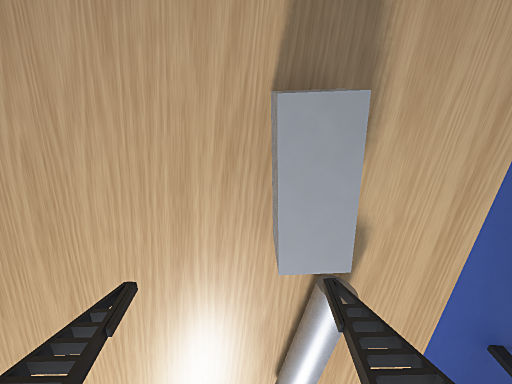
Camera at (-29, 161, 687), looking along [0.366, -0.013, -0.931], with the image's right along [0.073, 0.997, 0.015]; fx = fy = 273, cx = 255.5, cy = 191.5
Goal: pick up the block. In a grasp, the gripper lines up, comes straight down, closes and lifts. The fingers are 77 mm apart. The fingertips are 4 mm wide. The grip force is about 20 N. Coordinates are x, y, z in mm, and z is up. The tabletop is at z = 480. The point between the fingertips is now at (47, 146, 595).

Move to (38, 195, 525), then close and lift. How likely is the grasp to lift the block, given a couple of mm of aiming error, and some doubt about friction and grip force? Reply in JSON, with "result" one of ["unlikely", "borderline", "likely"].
{"result": "likely"}
